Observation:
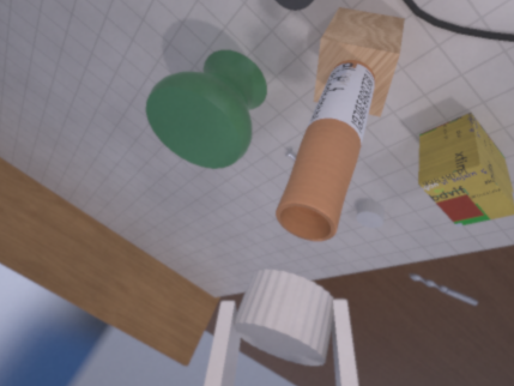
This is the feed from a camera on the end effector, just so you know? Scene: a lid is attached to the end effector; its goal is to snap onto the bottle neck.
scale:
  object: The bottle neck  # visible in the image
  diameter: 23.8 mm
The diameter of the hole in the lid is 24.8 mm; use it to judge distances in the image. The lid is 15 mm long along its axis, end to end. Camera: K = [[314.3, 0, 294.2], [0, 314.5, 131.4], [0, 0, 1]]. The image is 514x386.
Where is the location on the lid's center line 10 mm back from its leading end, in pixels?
[282, 325]

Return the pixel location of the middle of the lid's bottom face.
[292, 292]

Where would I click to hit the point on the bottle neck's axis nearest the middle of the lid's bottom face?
[285, 284]

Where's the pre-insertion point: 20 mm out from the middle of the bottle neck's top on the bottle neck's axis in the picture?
[288, 274]

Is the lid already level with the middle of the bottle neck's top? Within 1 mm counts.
No

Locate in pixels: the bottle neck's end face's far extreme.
[300, 238]

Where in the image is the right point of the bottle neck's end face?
[334, 233]

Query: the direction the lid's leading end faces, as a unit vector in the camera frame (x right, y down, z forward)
[0.29, -0.65, 0.71]

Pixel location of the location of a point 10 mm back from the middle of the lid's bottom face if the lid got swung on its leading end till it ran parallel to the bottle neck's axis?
[282, 325]

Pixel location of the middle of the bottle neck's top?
[305, 223]

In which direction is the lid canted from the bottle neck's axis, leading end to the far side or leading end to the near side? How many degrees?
1.0 degrees to the near side

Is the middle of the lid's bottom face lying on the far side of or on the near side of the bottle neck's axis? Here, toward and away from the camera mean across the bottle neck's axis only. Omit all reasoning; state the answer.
Far side

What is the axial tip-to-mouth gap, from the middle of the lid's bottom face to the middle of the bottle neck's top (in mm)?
23.2

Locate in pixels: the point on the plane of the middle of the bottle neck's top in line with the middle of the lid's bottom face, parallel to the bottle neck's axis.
[311, 231]

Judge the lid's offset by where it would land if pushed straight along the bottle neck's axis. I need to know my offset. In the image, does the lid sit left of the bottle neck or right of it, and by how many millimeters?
Right of it, 3.1 mm
